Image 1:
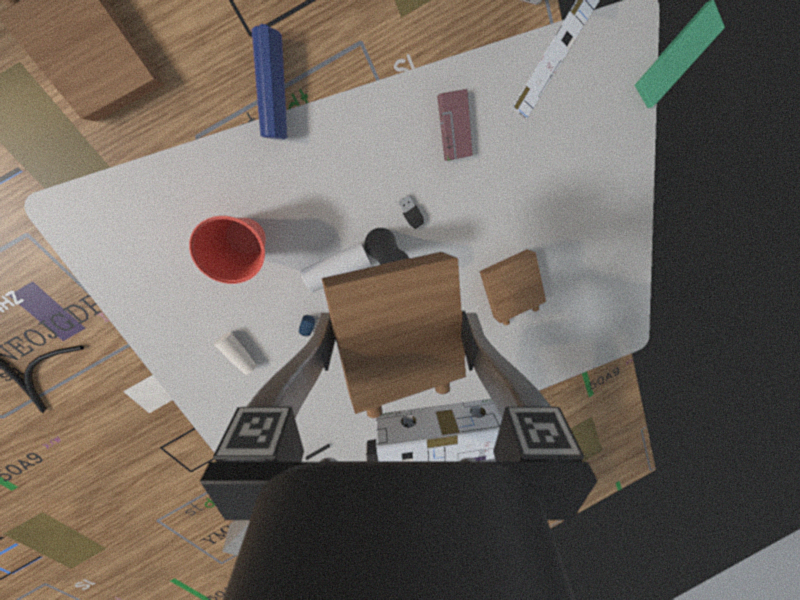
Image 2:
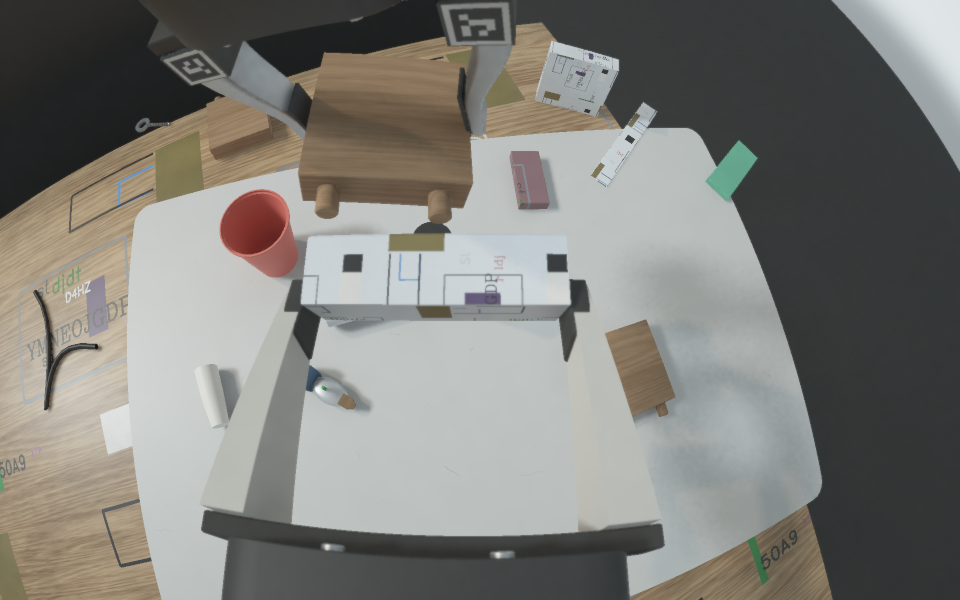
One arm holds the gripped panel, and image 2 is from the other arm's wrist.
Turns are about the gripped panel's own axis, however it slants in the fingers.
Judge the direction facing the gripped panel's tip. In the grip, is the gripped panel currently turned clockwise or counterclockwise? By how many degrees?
clockwise, 19 deg
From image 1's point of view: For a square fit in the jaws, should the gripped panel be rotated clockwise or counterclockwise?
clockwise
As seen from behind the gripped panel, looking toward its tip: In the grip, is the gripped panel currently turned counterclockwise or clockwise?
counterclockwise
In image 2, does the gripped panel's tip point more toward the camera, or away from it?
toward
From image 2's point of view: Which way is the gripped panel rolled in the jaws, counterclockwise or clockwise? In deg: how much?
clockwise, 19 deg
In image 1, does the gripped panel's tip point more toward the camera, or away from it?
away
